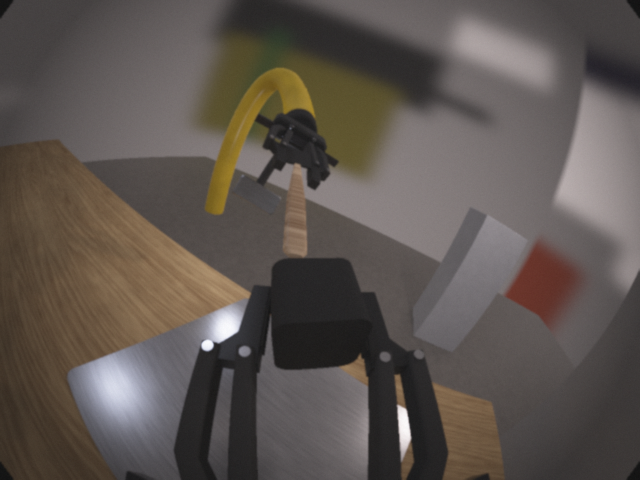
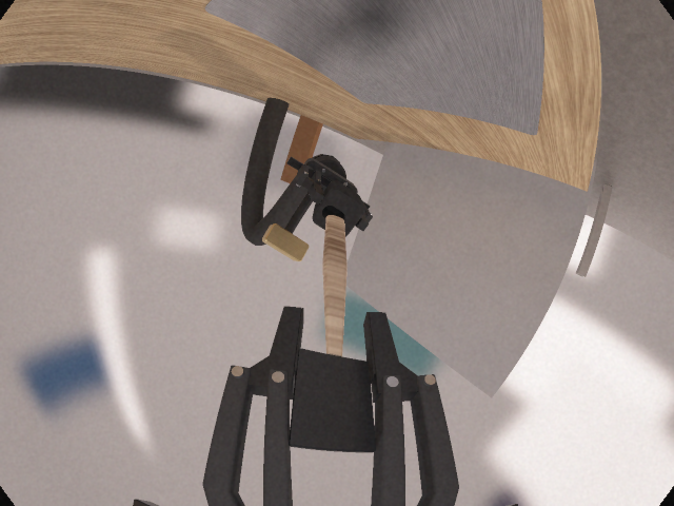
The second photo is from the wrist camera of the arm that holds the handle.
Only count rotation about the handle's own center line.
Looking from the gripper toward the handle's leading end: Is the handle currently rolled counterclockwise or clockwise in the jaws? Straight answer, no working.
Clockwise
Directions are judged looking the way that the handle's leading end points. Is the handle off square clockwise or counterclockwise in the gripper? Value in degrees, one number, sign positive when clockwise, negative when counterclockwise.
15
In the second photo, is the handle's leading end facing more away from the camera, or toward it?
Away
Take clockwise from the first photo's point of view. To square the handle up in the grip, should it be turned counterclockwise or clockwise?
Clockwise
